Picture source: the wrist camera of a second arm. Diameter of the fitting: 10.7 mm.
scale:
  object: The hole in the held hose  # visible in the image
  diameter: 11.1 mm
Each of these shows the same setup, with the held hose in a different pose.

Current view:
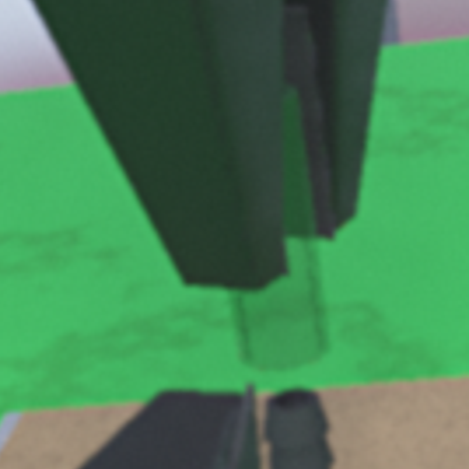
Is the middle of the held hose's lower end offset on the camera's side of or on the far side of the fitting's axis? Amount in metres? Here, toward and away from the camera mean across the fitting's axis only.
0.0000 m
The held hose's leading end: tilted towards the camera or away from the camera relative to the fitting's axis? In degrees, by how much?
0°
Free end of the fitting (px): [291, 399]

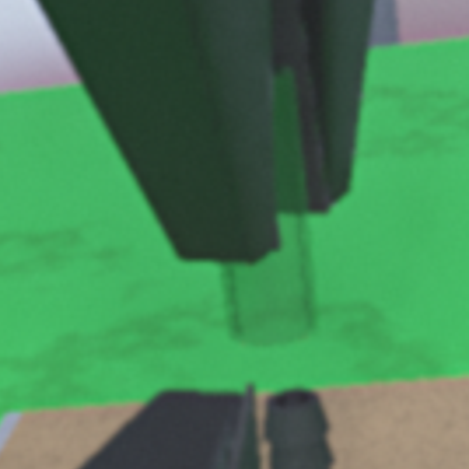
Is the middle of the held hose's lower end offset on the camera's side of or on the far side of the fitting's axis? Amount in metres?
0.0047 m to the far side
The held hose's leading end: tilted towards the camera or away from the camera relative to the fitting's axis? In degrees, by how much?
3° towards
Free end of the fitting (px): [291, 399]

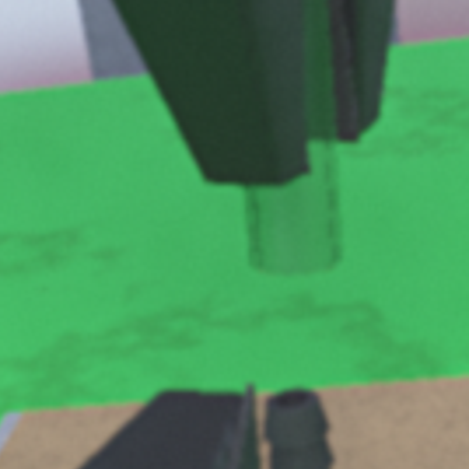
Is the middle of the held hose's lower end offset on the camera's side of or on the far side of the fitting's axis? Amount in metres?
0.0028 m to the far side
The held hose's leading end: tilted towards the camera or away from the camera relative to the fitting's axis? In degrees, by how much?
4° towards
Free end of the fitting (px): [291, 399]

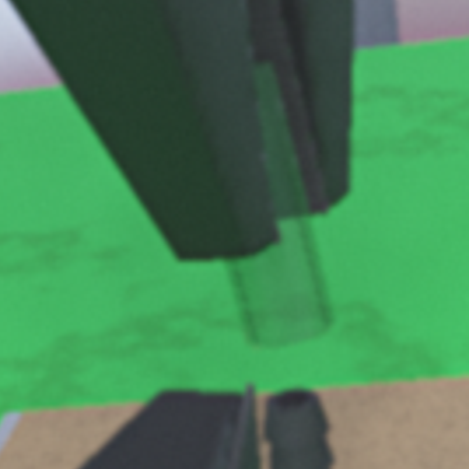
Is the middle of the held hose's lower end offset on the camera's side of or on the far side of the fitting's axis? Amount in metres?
0.0007 m to the far side
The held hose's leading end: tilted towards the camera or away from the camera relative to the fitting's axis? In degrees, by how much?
7° towards
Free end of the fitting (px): [291, 399]

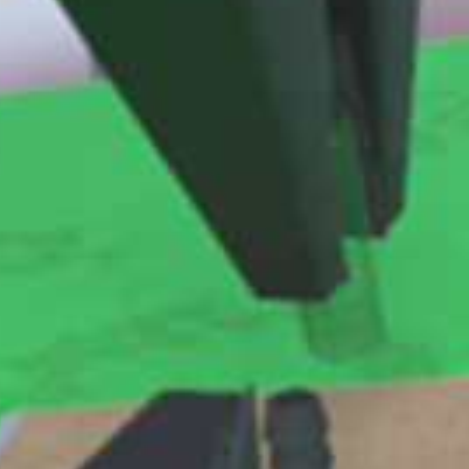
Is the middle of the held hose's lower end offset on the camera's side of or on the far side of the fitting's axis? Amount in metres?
0.0167 m to the far side
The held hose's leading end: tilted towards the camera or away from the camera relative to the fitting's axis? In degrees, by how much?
7° away
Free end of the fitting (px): [291, 399]

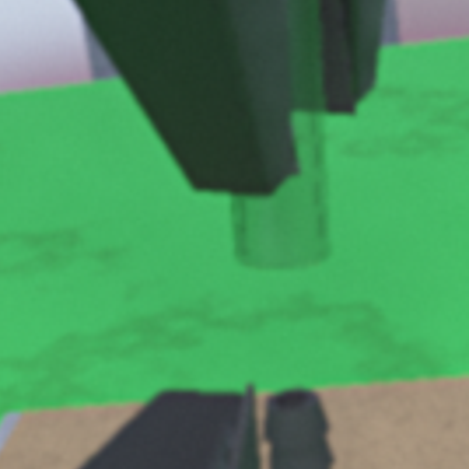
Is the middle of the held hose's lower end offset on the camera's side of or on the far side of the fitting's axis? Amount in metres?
0.0012 m to the camera's side
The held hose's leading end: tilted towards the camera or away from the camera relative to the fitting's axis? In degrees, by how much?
4° towards
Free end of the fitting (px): [291, 399]
